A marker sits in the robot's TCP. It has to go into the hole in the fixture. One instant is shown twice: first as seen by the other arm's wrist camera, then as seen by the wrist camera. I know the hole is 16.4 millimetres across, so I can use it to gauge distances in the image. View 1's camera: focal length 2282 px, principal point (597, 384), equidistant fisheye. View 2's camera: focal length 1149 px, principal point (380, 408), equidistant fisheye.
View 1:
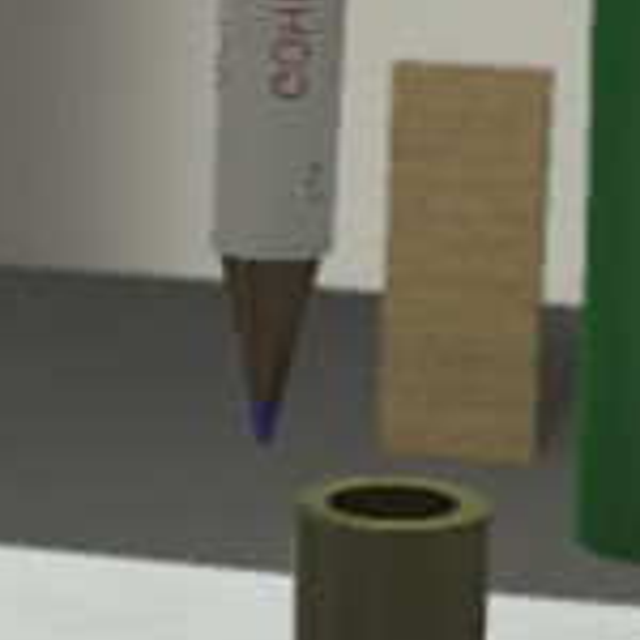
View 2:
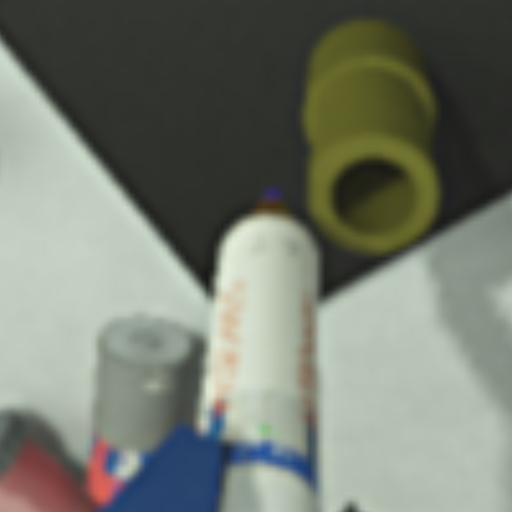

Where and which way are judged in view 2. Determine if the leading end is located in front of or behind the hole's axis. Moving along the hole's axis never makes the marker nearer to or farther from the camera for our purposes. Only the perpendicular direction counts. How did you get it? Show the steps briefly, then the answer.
View 2: leading end at (273, 193), hole at (373, 196)
View 1: leading end at (263, 443), hole at (393, 502)
Let g be the gap along the axis, d the offset away from view 2's camera, and s the offset to the right in view 2
s ≈ -18.3 mm
In view 2 it looks -1.6 mm out along the axis: 0.41 g + 0.91 d + 0.09 s = -1.6
In view 1 it looks 6.9 mm out along the axis: 0.96 g - 0.26 d - 0.1 s = 6.9
Solving: g = 4.7 mm, d = -2.1 mm
=> In front
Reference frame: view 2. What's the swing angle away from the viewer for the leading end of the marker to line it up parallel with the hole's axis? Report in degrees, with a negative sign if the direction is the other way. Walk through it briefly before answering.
If it were straight, the marker would be seen about 25° from end-on
It's seen about 25° from end-on
Its tail end leans 25 - 25 = 0°
=> 0
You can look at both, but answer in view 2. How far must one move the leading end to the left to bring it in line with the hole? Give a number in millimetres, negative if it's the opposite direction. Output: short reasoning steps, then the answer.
Leading end at (273, 193), hole at (373, 196)
Gap along the axis ≈ 4.8 mm
Pushed straight in, it lands at (275, 182)
Its miss has a component of 99.3 px to the left
Scale that way ≈ 5.43 px/mm
Offset = 99.3 / 5.43 = 18.3 mm
=> -18.3
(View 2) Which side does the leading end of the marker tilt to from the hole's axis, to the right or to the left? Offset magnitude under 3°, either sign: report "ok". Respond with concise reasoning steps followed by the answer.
Leading end at (273, 193)
50 mm back along its center line: (264, 342)
If it were straight, that would be at (254, 338)
The difference has a component of 10.2 px to the right
At about 7.0 px/mm, that's 10.2 / 7.0 = 1.5 mm
Its tail end leans asin(1.5 / 50) = 2° that way, so its leading end points to the left
=> ok
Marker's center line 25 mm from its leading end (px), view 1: (271, 246)
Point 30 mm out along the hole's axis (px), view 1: (400, 259)
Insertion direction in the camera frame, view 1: [-0.05, 0.97, 0.22]
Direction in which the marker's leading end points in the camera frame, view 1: [-0.07, 0.97, 0.24]
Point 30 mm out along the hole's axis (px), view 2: (377, 273)
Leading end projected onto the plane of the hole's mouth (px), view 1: (262, 480)
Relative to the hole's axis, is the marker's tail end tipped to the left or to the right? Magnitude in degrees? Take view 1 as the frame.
1° right
